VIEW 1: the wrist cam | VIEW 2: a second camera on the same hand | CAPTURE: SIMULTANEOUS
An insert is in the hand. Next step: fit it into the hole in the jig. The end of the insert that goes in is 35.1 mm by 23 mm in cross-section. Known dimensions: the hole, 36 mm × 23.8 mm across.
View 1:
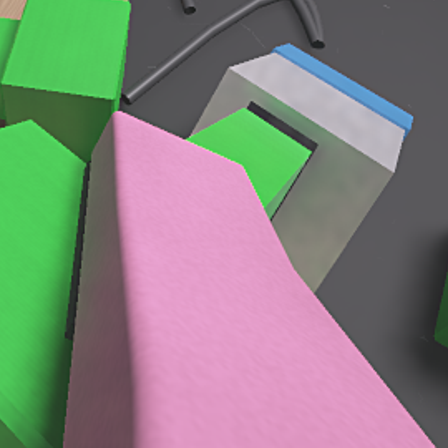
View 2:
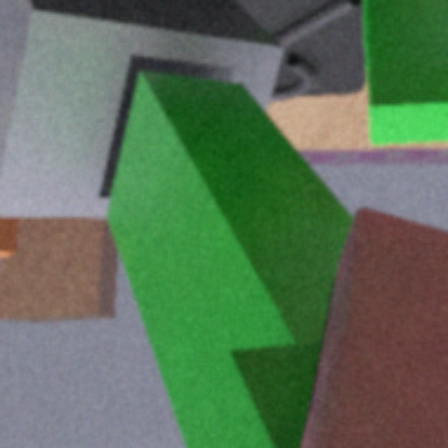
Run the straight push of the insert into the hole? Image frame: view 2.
Yes. It's lined up and straight, so guide it straight in.
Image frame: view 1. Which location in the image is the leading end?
[248, 177]
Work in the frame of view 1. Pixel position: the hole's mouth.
[255, 169]
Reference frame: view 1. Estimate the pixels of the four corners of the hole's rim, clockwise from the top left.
[251, 100], [318, 144], [260, 237], [198, 191]
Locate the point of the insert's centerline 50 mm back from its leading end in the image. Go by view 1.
[188, 232]
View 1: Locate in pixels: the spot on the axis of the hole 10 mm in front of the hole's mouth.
[247, 177]
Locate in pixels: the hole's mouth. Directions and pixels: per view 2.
[166, 131]
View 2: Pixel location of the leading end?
[175, 148]
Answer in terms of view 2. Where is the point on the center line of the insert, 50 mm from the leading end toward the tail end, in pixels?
[245, 276]
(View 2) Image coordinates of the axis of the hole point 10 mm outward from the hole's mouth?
[177, 150]
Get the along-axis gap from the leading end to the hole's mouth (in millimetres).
9.1 mm
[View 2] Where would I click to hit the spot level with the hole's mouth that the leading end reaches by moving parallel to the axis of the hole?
[165, 131]
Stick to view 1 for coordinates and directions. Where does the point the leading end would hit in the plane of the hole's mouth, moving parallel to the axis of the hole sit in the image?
[256, 169]
